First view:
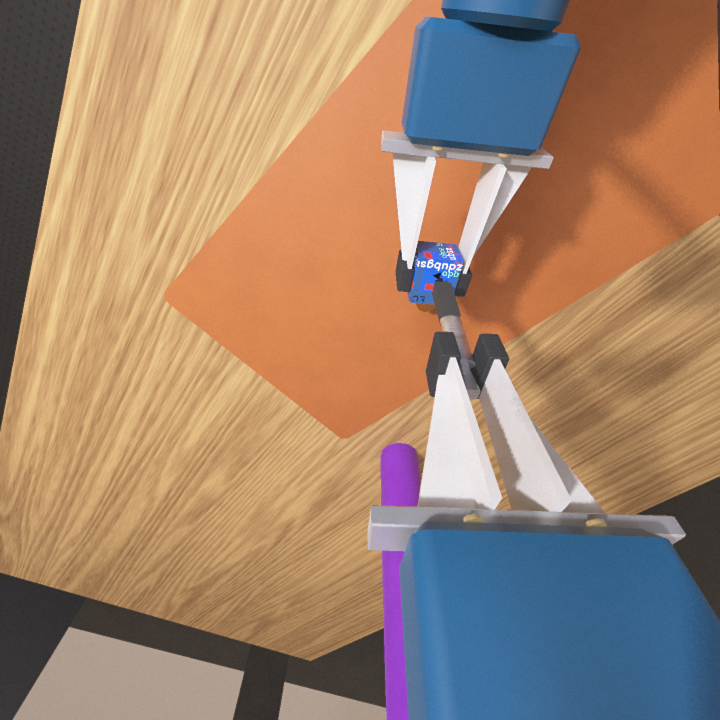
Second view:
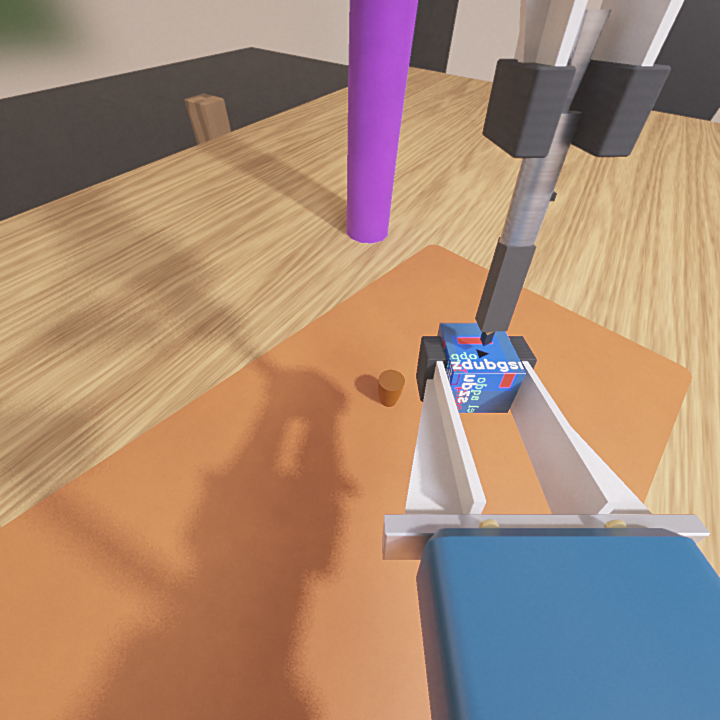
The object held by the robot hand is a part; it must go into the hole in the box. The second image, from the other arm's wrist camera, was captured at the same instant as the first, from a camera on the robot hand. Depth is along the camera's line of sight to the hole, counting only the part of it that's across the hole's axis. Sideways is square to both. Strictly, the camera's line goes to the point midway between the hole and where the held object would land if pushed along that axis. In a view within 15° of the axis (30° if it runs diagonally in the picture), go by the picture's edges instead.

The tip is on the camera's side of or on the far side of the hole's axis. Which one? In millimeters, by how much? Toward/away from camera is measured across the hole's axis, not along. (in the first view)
far side, 0.1 mm
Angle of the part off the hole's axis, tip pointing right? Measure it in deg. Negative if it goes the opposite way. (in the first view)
1
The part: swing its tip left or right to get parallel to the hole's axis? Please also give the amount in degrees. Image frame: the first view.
left, 1°
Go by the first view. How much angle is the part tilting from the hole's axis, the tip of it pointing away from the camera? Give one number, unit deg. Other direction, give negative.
-1
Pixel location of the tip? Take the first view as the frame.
[439, 280]
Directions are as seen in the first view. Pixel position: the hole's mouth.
[437, 276]
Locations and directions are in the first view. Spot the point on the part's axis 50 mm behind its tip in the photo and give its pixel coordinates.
[452, 328]
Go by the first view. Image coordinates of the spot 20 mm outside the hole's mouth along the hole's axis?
[442, 292]
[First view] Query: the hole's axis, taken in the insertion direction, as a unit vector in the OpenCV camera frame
[0.02, -0.67, 0.74]
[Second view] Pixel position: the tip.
[484, 343]
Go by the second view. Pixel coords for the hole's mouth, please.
[481, 353]
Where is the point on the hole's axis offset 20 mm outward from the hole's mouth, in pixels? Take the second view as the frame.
[494, 314]
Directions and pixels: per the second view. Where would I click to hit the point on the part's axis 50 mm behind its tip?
[524, 219]
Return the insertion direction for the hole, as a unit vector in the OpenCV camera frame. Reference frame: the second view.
[0.00, 0.73, 0.69]
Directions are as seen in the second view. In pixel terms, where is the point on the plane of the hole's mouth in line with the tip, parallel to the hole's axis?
[481, 353]
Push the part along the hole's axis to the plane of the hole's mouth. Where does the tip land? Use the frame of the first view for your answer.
[437, 276]
